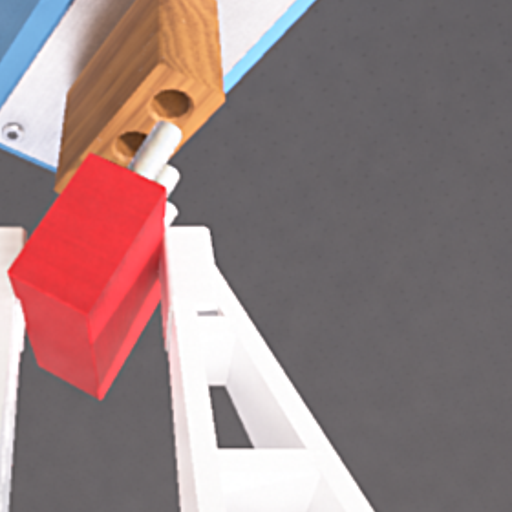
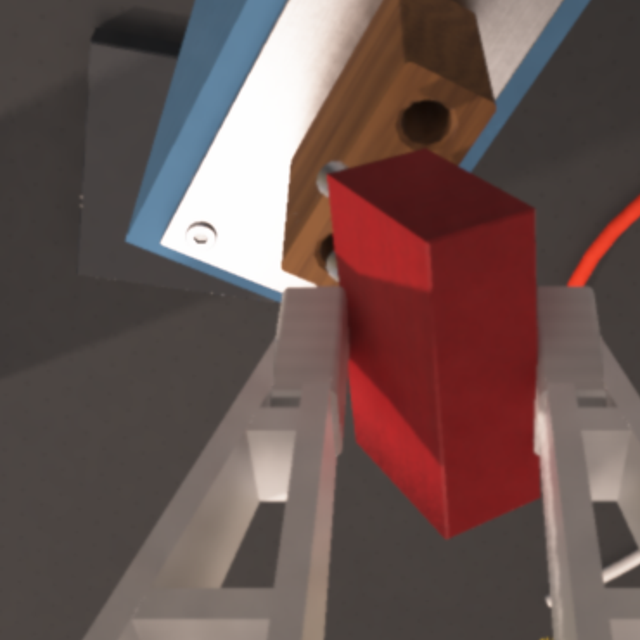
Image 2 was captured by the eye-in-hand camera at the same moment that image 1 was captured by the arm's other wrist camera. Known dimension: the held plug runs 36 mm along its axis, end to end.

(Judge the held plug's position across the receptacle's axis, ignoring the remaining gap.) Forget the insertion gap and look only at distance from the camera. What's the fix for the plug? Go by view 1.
Move it away from the camera.
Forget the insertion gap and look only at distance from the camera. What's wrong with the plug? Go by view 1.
Too close to the camera.
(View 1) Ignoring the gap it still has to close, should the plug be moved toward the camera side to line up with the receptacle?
No
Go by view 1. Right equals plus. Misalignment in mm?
6.0 mm
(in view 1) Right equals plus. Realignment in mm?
-6.0 mm
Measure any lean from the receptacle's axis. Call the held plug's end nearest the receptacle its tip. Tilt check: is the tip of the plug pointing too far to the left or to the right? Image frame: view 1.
right
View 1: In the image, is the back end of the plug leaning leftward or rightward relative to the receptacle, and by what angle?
Leftward, 27.4°
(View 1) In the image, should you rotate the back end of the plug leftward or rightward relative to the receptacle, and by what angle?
Rightward, 27.4°
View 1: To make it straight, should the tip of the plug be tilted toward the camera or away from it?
The tip should be tilted 10.8° away from the camera.
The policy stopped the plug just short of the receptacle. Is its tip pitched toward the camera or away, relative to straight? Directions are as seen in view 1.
Its tip is pitched toward the camera.
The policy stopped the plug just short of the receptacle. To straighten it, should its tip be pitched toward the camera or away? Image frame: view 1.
Its tip should be pitched away from the camera.
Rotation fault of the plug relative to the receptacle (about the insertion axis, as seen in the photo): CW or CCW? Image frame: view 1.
CCW
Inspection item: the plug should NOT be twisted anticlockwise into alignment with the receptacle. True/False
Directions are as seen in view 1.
True
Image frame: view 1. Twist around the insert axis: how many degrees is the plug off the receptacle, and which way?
30.5°, counterclockwise
